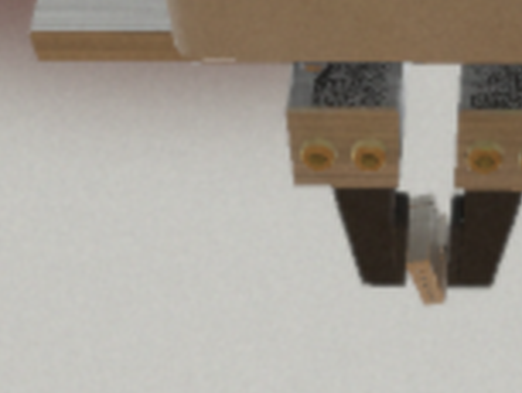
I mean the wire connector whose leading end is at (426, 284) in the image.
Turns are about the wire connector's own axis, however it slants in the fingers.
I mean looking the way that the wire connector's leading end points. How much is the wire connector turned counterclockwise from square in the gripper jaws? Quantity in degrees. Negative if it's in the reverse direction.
-16
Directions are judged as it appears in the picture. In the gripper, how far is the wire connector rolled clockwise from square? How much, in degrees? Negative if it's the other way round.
-16
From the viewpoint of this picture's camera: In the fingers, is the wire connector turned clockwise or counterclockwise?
counterclockwise
